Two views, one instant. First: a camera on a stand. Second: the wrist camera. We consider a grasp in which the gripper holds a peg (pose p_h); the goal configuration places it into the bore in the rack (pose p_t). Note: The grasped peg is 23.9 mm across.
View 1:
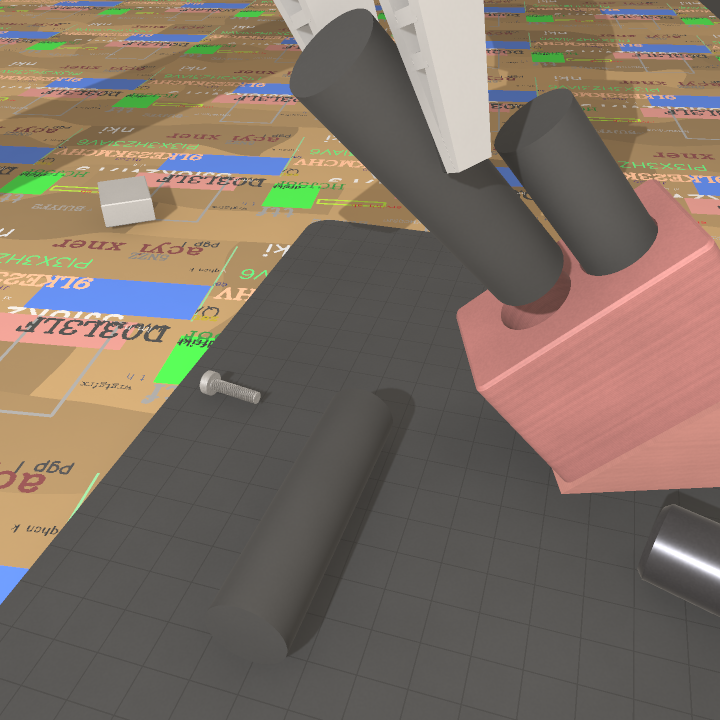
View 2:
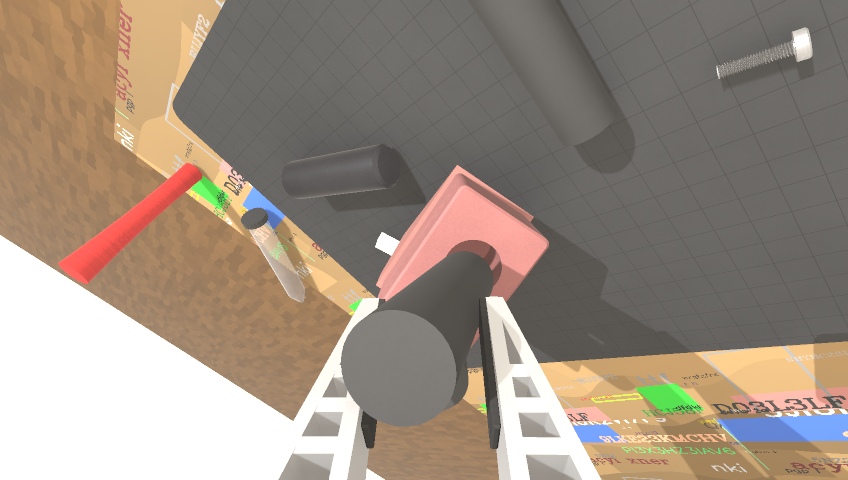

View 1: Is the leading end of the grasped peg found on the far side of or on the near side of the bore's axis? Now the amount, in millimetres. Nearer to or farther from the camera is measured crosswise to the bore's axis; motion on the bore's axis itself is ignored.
3.3 mm to the near side

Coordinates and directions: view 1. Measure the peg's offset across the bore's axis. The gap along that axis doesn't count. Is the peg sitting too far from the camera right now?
No

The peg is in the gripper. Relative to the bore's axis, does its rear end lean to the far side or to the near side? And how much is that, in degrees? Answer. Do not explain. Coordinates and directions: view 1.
14 degrees to the near side

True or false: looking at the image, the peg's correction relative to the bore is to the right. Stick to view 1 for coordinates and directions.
False
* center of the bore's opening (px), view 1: (534, 298)
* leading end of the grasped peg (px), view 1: (526, 271)
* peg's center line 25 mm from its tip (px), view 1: (485, 225)
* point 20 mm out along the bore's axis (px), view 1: (500, 256)
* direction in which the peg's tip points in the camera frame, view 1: [0.62, 0.44, 0.66]
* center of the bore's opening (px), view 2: (472, 267)
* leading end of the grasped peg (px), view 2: (463, 280)
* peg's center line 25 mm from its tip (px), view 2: (453, 293)
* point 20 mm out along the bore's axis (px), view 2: (476, 283)
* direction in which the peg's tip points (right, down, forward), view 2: [0.23, -0.10, 0.97]
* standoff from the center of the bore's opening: 12.1 mm
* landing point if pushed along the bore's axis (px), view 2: (462, 270)
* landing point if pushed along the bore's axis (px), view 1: (547, 297)
